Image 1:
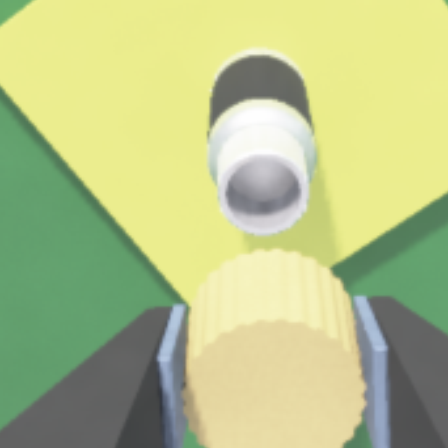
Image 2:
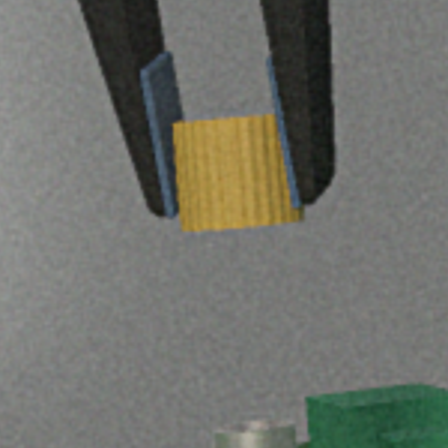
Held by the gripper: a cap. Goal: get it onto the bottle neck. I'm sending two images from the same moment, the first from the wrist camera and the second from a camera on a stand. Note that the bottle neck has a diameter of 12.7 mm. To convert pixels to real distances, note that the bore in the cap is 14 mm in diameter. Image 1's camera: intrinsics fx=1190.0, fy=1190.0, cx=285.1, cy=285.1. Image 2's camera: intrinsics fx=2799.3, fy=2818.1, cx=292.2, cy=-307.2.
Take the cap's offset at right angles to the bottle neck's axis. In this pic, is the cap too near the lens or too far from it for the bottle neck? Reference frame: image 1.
Too far

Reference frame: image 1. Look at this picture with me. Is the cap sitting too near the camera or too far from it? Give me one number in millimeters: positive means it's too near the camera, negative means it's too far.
-4.2 mm
